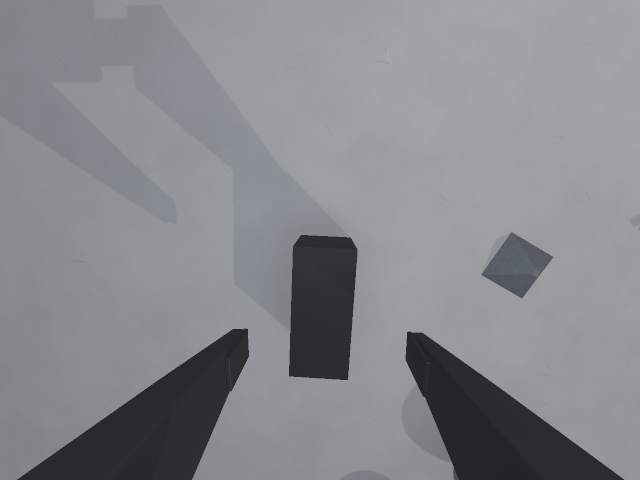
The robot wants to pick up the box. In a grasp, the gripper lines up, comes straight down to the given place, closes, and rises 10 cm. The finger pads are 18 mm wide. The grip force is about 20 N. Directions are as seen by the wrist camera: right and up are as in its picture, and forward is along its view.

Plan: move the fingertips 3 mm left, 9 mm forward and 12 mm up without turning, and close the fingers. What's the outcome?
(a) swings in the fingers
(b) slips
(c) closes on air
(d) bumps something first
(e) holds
c
